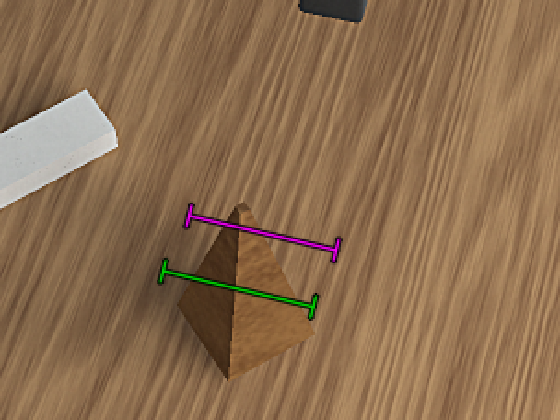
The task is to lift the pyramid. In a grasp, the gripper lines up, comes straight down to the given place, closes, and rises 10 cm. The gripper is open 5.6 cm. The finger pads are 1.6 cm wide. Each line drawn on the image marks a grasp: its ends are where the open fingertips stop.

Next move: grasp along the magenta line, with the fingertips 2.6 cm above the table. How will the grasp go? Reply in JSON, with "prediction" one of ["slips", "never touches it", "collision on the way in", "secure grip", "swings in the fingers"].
{"prediction": "slips"}
